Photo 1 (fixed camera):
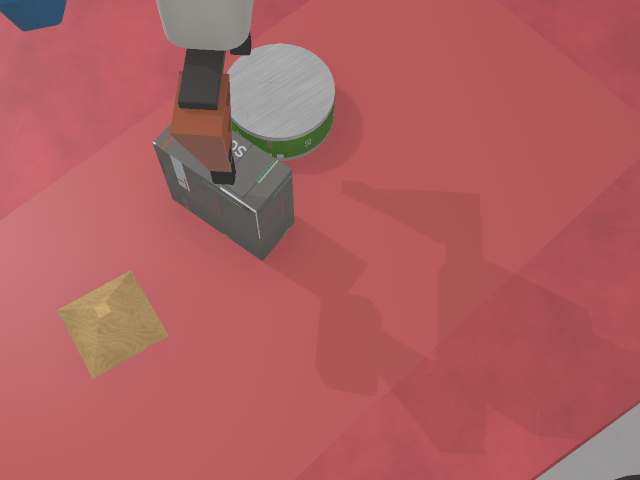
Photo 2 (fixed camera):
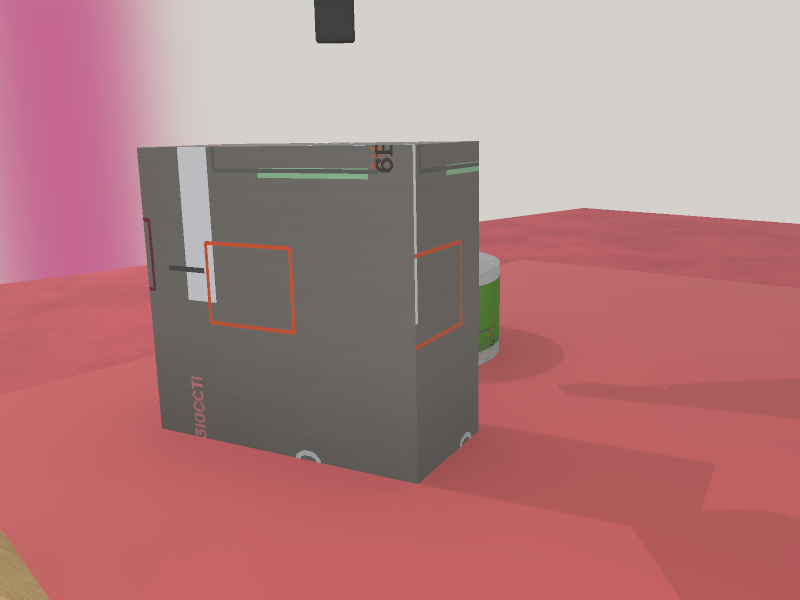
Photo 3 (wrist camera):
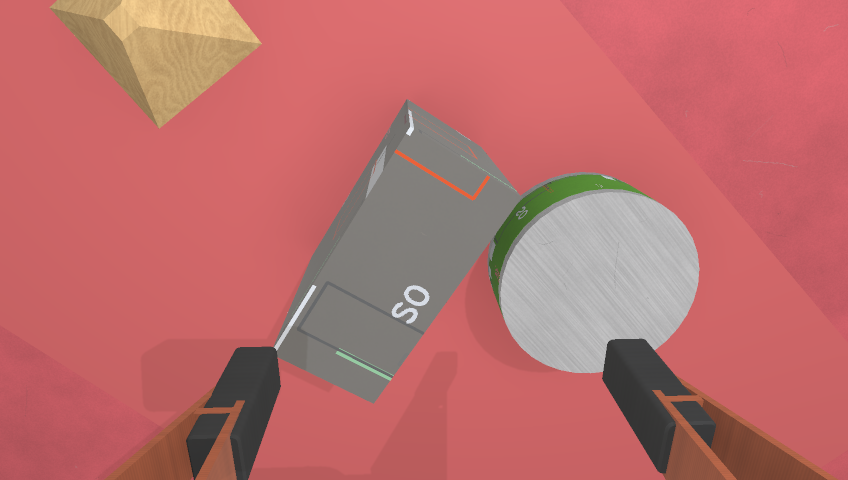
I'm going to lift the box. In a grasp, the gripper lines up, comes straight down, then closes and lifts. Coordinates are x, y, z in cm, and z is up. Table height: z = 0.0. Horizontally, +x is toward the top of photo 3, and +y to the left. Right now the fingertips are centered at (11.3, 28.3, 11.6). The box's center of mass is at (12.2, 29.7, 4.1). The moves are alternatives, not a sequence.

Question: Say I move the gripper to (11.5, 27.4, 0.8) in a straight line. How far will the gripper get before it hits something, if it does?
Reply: About 3.4 cm

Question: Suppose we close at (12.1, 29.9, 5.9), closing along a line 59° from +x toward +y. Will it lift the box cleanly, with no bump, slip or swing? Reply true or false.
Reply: true

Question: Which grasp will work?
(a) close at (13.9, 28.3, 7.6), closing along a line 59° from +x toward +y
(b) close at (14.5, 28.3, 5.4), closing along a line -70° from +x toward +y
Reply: (a)
